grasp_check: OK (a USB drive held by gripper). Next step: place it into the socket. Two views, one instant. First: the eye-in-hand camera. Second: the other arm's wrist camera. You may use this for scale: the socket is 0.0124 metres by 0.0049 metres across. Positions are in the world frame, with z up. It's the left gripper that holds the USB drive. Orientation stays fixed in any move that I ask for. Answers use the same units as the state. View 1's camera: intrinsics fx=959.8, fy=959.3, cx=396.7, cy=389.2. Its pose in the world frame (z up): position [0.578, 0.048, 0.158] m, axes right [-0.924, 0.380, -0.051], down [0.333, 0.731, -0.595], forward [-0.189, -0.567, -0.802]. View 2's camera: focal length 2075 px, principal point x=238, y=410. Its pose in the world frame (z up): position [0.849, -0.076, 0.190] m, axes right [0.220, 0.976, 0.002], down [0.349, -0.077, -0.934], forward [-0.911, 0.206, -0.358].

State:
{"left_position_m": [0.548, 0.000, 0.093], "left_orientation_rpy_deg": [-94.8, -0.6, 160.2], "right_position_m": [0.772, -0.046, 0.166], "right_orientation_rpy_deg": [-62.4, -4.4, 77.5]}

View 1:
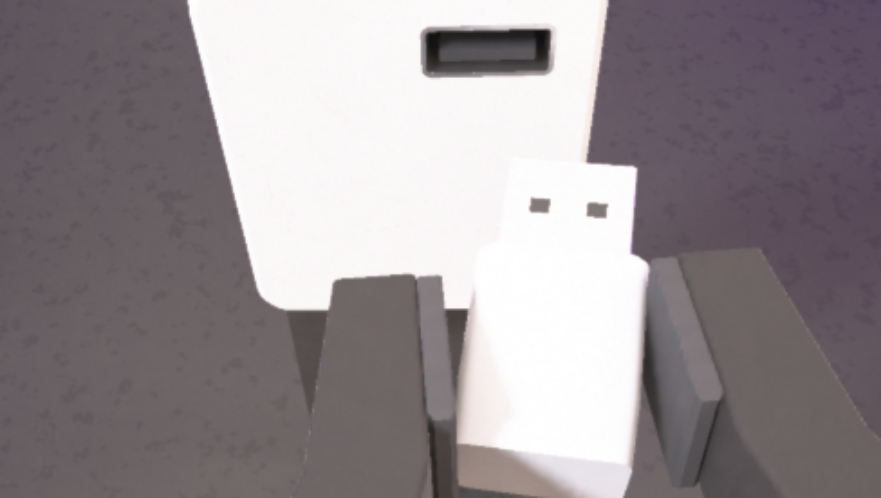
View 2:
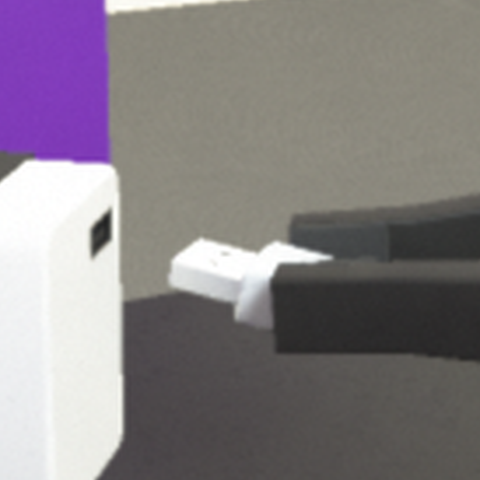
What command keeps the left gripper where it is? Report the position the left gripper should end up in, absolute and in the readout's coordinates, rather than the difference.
[0.548, 0.000, 0.093]
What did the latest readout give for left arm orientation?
[-94.8, -0.6, 160.2]
